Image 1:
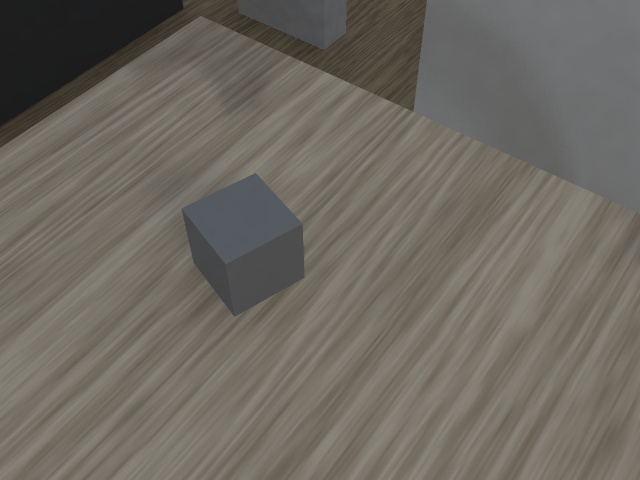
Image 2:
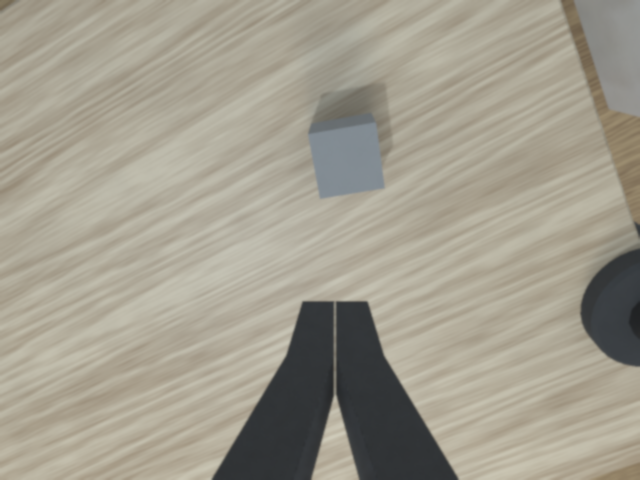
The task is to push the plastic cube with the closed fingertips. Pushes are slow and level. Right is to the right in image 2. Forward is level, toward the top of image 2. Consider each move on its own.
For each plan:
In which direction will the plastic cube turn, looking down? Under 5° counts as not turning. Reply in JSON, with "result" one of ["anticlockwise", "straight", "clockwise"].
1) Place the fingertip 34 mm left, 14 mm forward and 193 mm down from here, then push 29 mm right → {"result": "clockwise"}
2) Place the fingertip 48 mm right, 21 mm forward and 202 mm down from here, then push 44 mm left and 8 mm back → {"result": "anticlockwise"}
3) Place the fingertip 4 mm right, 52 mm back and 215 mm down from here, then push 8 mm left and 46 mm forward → {"result": "clockwise"}
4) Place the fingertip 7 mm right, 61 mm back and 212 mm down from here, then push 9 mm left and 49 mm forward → {"result": "clockwise"}
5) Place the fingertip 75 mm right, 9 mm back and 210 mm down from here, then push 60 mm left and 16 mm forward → {"result": "anticlockwise"}
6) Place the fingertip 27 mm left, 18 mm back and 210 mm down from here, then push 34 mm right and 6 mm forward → {"result": "anticlockwise"}
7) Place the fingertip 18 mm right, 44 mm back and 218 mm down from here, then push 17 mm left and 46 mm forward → {"result": "clockwise"}
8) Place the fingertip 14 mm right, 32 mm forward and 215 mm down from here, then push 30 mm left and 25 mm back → {"result": "anticlockwise"}
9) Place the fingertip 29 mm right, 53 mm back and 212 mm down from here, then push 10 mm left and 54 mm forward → {"result": "anticlockwise"}
